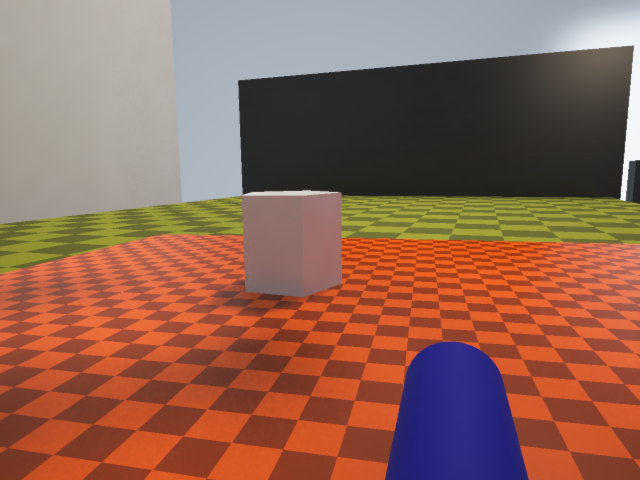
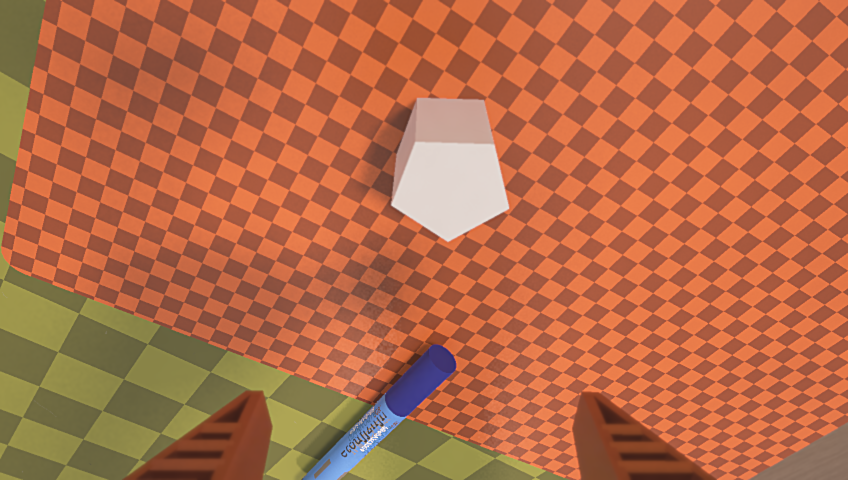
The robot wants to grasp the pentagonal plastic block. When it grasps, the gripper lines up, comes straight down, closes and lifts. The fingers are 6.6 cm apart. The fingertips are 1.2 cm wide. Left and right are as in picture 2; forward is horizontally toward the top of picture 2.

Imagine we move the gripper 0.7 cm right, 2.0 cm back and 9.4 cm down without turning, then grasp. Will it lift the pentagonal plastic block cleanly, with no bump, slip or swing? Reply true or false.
false
